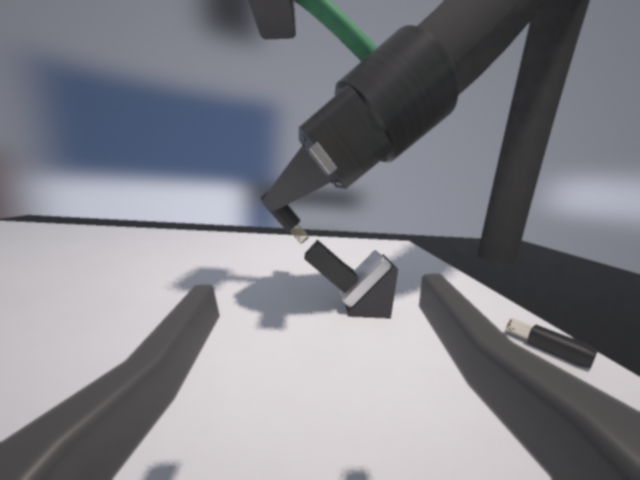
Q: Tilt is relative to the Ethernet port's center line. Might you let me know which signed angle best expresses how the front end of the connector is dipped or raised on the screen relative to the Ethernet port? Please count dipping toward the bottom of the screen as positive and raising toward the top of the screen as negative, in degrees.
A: +9°
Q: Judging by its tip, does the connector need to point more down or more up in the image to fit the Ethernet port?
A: up
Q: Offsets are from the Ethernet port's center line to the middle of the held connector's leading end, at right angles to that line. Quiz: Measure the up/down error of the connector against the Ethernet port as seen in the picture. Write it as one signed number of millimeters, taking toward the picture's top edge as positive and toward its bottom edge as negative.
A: +3 mm
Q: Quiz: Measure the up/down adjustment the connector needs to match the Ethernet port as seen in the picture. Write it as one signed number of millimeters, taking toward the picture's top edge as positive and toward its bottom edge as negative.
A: -3 mm
